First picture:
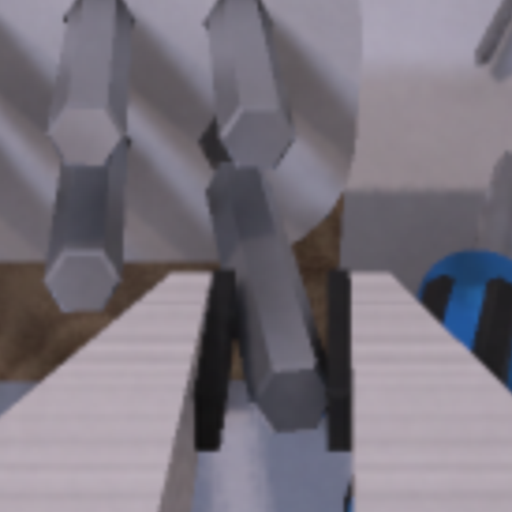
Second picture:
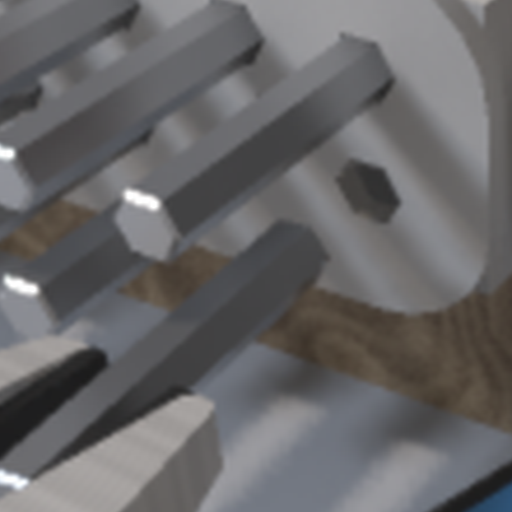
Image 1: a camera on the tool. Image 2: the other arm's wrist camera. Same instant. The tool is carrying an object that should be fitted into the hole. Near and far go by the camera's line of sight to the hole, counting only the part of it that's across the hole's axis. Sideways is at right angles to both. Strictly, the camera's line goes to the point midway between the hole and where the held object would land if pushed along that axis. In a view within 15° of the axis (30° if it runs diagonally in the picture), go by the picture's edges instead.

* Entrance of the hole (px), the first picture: (232, 143)
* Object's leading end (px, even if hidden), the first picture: (238, 186)
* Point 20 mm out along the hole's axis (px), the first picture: (243, 231)
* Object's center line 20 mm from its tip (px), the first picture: (264, 285)
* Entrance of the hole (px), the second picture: (368, 191)
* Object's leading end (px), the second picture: (301, 247)
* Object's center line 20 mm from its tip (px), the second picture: (162, 373)
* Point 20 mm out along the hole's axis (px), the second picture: (235, 303)
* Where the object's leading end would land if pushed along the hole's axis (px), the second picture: (368, 191)
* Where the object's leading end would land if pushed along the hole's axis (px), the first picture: (232, 142)
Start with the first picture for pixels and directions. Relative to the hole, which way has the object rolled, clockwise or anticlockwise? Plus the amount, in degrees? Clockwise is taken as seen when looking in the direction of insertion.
4° anticlockwise
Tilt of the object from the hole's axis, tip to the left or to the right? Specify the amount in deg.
3° left
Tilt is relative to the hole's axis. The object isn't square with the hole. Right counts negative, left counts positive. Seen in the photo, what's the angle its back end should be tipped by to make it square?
3°
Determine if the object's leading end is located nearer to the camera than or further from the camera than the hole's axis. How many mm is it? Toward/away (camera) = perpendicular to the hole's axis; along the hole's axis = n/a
0 mm
